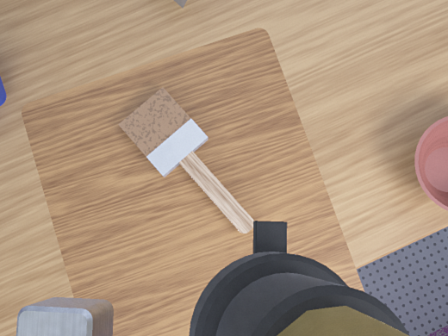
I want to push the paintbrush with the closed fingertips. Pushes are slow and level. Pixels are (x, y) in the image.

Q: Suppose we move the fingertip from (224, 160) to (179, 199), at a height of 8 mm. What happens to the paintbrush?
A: It slides, and turns clockwise by about 35° (seen from above).
